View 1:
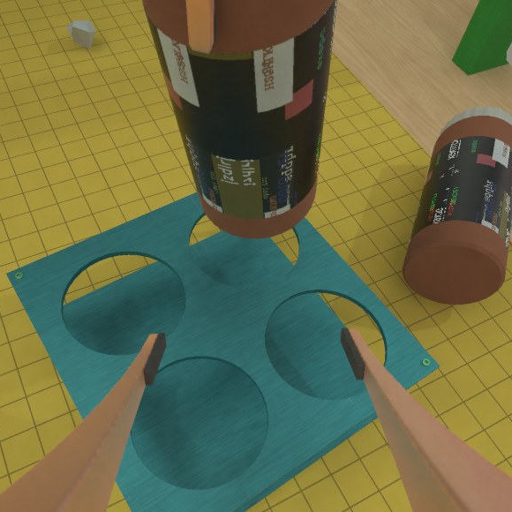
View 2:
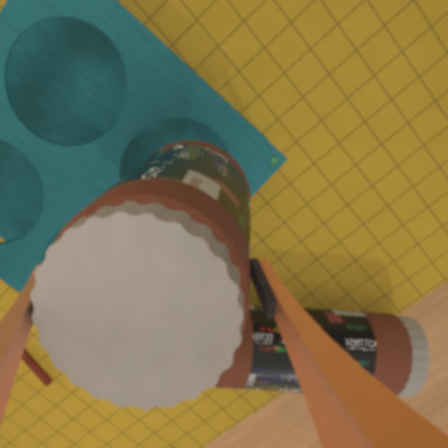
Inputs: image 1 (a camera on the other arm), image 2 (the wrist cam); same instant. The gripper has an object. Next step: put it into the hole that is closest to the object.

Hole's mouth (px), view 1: [244, 241]
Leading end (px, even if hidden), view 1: [257, 189]
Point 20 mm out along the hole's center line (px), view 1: [247, 218]
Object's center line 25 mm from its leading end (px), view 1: [254, 156]
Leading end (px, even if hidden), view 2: [190, 200]
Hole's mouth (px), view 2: [175, 175]
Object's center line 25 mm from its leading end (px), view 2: [184, 212]
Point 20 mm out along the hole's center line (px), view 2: [177, 185]
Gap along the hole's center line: 36 mm
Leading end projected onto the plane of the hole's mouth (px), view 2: [185, 180]
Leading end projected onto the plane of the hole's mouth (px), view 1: [252, 235]

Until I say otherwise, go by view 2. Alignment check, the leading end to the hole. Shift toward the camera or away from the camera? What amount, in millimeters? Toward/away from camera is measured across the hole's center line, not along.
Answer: Toward, 4 mm

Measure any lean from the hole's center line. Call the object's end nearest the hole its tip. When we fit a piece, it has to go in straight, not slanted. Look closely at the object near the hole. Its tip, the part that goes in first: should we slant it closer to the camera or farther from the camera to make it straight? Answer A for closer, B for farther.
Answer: A

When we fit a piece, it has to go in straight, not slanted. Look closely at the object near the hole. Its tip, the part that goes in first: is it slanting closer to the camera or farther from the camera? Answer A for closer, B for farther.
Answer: B

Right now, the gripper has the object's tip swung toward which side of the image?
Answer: Right

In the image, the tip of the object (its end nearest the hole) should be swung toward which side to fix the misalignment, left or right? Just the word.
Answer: left

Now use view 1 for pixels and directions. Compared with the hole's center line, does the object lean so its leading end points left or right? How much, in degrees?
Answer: Right, 7°

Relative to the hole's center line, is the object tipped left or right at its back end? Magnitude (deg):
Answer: Left, 7°
